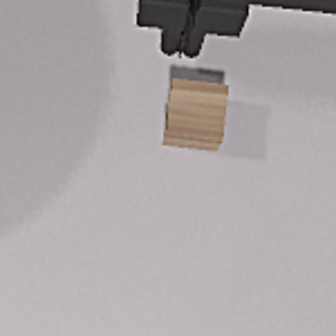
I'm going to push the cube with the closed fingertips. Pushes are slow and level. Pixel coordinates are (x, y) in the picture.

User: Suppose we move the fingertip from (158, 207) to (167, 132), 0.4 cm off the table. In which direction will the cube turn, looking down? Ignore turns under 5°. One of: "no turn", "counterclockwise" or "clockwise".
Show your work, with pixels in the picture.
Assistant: In the picture, it goes mostly up.
The center of mass is at (195, 115). Projected to the push's height, it's at (193, 120).
The push's line passes left of the center of mass.
Pushing up, left of the center of mass, turns it clockwise.
Answer: clockwise
